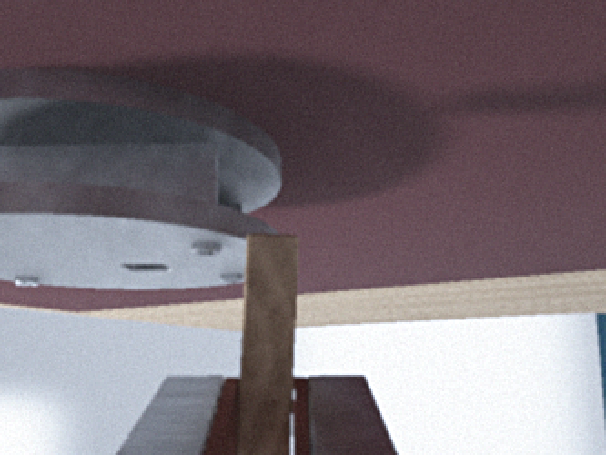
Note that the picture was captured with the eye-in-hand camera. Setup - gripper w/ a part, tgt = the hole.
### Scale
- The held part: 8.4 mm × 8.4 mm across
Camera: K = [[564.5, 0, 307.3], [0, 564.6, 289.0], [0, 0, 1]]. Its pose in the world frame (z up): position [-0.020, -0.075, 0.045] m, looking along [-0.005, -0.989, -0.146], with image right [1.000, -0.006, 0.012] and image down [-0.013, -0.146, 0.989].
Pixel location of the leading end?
(273, 238)
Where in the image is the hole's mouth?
(146, 267)
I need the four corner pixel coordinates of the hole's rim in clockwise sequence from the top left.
(119, 264), (161, 263), (171, 271), (132, 271)
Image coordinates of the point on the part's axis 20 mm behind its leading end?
(268, 359)
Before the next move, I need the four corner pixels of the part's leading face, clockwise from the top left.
(250, 232), (295, 234), (295, 243), (253, 241)
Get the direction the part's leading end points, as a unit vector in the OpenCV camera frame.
[0.04, -0.99, 0.12]
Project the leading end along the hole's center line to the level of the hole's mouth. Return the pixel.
(273, 235)
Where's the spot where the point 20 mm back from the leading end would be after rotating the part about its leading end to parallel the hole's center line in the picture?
(274, 359)
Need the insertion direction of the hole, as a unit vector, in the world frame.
[0.00, 0.00, -1.00]
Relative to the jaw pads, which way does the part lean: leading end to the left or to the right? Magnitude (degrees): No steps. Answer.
3° right
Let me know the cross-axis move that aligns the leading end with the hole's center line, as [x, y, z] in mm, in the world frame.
[-28.9, -26.8, 0.0]
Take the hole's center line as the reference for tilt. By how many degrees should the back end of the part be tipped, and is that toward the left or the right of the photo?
2°, toward the right.
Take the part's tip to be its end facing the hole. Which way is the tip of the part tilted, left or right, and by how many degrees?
Right, 2 degrees
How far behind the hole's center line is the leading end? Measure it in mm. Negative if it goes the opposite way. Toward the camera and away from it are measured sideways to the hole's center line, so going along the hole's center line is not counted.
-31.9
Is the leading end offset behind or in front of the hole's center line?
In front
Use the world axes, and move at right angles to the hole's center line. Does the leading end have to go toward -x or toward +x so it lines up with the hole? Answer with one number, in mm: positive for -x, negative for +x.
28.9
